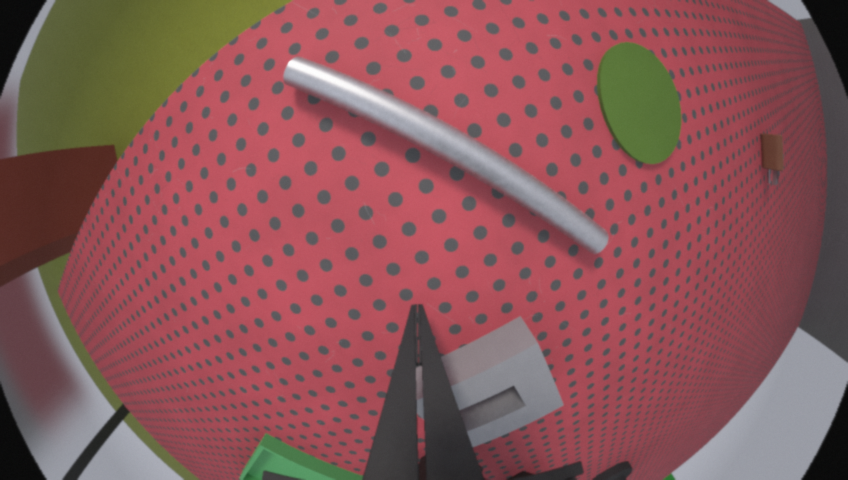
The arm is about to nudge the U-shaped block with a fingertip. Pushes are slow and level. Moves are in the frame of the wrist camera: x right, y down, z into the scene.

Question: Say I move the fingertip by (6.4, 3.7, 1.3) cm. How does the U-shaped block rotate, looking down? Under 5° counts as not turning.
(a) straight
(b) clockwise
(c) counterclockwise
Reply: b
